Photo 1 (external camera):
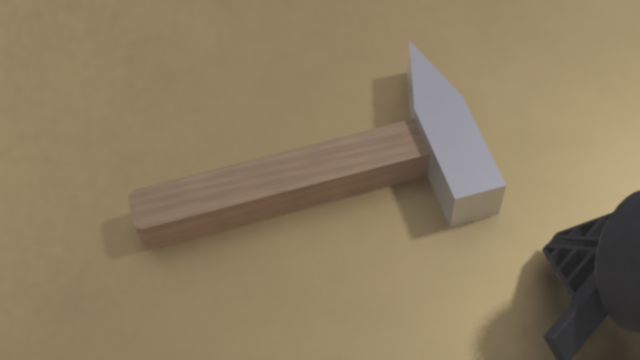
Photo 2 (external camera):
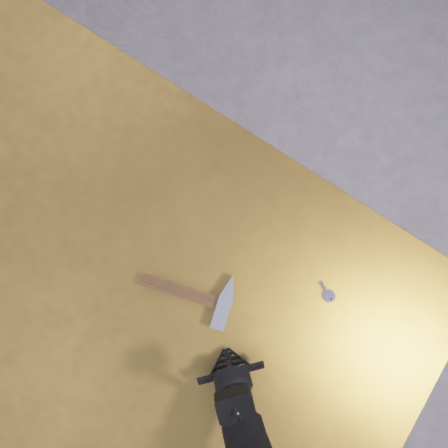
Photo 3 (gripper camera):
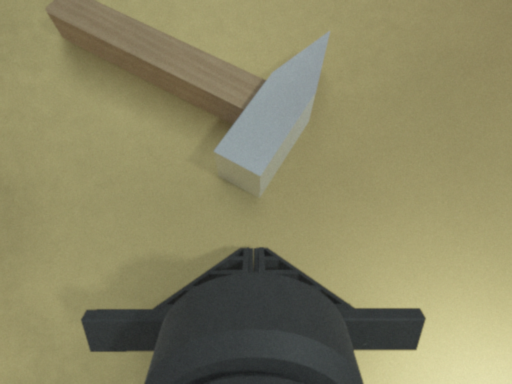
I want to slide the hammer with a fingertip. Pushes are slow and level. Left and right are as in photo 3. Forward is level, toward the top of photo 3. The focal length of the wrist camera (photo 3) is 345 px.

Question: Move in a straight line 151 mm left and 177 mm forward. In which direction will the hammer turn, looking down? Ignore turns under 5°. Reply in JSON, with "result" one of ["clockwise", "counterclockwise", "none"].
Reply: {"result": "none"}

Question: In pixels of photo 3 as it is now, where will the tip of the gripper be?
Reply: (41, 6)
